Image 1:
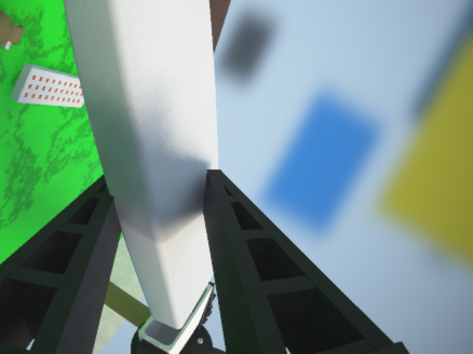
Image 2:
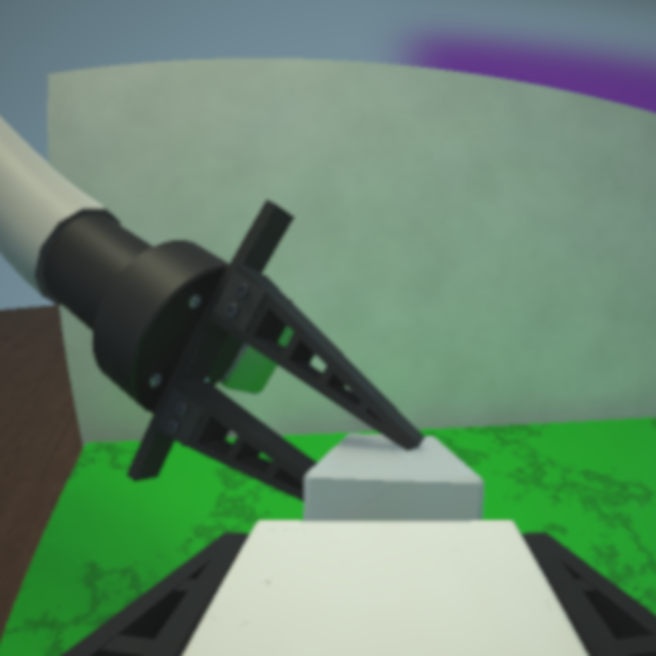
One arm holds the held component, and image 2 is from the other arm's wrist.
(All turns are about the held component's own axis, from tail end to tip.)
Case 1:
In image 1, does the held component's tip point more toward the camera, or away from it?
Away
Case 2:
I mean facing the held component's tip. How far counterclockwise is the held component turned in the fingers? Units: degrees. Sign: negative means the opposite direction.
29
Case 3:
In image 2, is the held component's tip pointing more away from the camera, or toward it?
Toward
